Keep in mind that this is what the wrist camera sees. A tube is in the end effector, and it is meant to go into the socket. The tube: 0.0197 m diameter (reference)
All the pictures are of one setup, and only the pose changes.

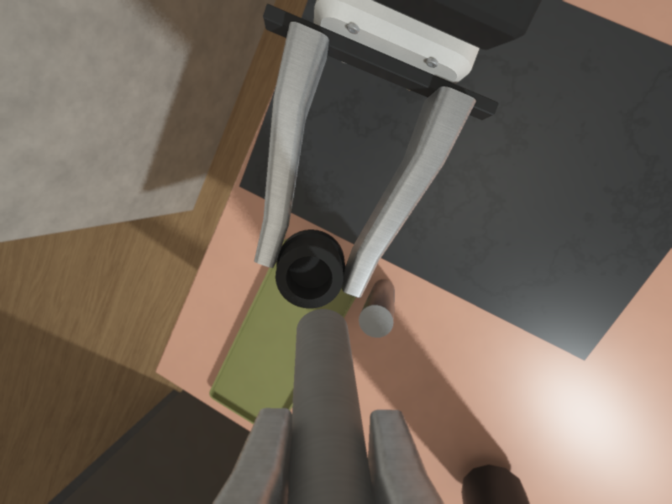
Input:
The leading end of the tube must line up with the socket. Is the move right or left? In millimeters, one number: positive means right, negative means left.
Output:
-6.9
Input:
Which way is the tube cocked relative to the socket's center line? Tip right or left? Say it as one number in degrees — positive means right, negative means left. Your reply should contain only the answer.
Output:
-3
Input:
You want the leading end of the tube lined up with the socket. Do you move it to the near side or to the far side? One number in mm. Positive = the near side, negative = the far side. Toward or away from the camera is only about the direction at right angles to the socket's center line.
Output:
+12.0
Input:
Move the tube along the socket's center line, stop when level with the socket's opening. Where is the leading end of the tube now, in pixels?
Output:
(323, 304)

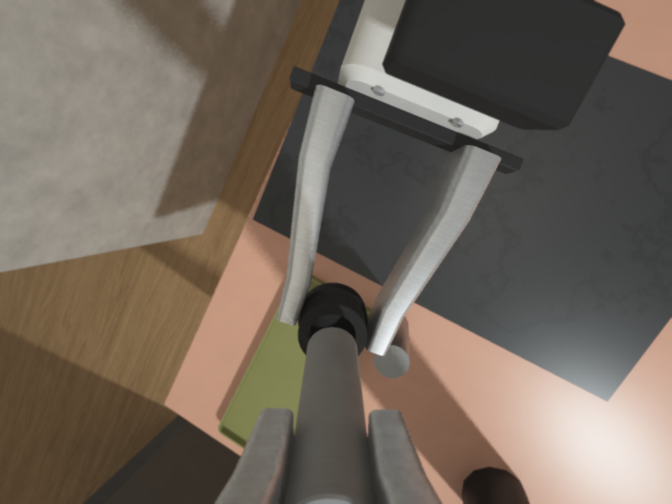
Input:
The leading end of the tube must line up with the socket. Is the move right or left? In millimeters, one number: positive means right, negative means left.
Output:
0.0
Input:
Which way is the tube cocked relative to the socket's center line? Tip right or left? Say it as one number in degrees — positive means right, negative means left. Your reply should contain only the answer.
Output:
0
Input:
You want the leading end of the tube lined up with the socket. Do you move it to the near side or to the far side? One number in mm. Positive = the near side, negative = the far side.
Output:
0.0
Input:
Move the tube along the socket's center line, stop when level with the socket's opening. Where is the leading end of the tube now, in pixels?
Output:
(332, 336)

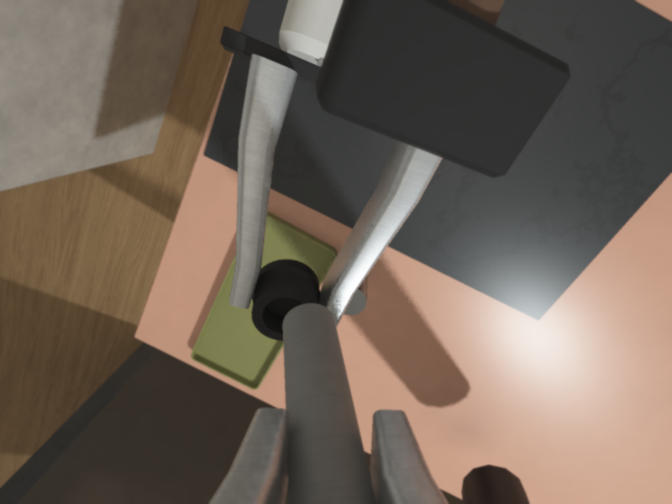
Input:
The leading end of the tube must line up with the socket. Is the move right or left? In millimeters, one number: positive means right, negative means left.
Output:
-9.6
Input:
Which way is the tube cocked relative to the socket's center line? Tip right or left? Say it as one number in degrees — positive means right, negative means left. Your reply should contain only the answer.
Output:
-3
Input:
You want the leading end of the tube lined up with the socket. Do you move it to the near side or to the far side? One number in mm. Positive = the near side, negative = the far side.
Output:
-12.3
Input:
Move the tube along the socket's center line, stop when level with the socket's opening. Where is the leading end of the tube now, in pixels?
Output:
(307, 293)

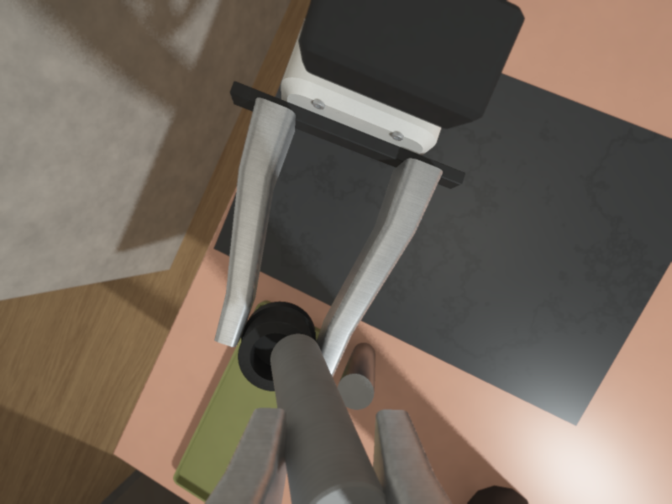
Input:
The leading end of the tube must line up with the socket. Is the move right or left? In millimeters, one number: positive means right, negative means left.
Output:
-7.9
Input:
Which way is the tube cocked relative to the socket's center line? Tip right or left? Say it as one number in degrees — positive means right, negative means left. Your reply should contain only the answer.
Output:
-10
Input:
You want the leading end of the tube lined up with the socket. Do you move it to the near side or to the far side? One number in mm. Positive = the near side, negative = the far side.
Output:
-1.8
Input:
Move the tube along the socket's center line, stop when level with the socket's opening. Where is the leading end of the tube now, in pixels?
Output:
(296, 355)

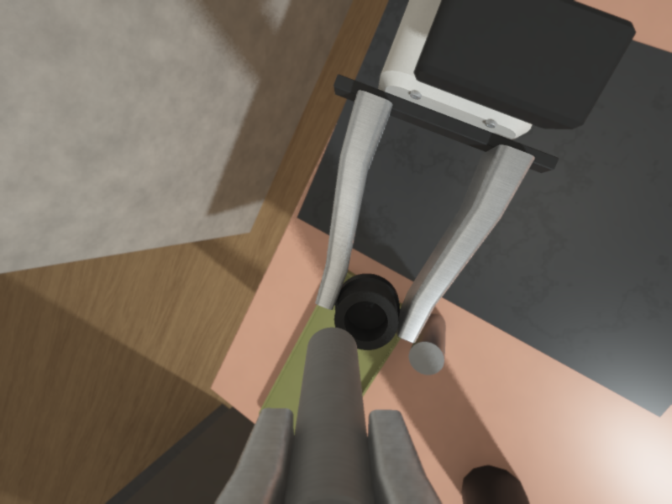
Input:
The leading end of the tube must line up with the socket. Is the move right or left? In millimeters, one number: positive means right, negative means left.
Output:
+12.0
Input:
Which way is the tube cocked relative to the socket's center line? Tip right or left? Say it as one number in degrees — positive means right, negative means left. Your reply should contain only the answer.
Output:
-7
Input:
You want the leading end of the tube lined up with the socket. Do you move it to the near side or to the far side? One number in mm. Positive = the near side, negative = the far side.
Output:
+2.4
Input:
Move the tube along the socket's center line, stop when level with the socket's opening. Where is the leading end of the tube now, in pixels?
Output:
(339, 321)
